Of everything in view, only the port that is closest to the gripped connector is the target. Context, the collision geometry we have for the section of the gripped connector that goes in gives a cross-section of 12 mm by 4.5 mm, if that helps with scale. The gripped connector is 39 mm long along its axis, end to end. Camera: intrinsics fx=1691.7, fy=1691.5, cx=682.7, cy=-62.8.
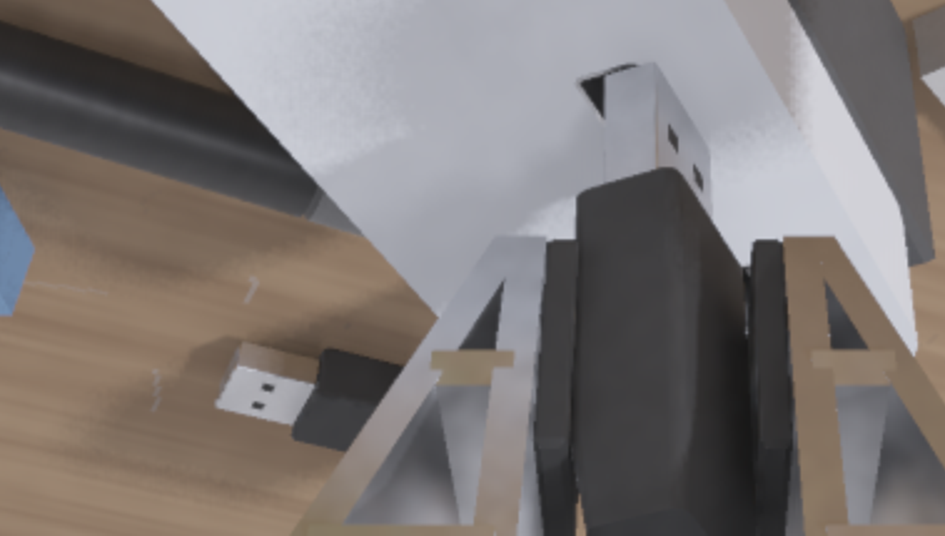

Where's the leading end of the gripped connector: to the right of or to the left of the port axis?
Right

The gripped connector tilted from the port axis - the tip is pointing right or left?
Left

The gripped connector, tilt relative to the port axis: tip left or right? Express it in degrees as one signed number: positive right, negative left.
-2

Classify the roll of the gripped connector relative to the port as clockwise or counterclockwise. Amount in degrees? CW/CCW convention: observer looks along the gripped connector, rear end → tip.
1° clockwise

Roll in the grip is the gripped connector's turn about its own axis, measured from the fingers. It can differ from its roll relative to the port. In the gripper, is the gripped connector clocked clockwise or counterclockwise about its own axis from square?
Counterclockwise

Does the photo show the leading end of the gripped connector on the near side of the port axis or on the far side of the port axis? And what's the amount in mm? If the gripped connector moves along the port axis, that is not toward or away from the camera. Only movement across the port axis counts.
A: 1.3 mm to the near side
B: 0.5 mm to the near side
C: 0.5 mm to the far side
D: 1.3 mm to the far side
A

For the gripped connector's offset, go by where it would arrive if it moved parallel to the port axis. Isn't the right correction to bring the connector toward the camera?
No

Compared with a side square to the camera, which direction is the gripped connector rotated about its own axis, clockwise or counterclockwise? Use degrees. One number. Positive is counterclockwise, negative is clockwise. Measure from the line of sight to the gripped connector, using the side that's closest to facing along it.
22

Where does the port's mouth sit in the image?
x=637, y=120

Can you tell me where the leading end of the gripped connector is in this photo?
x=658, y=112

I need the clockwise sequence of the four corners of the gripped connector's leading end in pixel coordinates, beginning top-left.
x=603, y=74, x=655, y=58, x=710, y=148, x=661, y=163

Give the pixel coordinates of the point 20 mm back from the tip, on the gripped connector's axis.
x=663, y=317

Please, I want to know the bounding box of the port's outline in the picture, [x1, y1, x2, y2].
[577, 64, 695, 172]

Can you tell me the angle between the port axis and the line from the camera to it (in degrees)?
49

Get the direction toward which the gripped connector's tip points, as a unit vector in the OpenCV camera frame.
[-0.03, -0.67, 0.74]

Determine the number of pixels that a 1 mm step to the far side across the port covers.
8.0

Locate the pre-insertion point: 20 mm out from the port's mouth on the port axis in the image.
x=632, y=326

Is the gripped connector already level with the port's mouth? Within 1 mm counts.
Yes

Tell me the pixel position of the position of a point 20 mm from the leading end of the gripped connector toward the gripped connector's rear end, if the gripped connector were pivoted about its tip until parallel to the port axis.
x=655, y=318

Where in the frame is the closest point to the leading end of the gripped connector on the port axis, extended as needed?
x=637, y=122

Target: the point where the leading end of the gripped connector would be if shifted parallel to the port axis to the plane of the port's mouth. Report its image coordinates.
x=658, y=110
